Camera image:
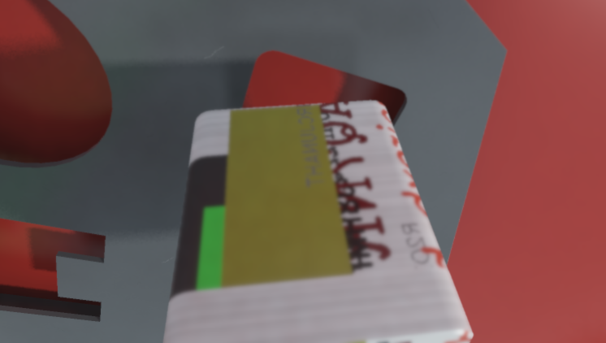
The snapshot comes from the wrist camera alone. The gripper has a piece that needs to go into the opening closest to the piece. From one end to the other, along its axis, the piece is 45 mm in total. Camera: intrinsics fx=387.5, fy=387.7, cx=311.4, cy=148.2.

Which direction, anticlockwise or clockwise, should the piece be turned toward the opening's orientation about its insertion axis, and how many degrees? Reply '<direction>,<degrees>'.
clockwise,20
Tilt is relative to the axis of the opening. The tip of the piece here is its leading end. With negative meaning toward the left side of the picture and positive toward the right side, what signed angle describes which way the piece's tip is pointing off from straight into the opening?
-3°
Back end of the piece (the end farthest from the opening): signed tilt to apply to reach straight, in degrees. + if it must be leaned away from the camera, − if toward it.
-8°
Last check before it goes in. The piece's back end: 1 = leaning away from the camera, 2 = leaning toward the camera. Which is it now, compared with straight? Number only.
1
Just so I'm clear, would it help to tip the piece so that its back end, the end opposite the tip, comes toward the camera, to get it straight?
Yes
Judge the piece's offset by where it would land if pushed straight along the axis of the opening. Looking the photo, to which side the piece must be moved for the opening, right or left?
Right
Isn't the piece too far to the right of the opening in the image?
No
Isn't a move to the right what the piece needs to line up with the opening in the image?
Yes
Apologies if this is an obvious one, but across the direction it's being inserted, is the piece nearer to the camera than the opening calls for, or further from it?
nearer
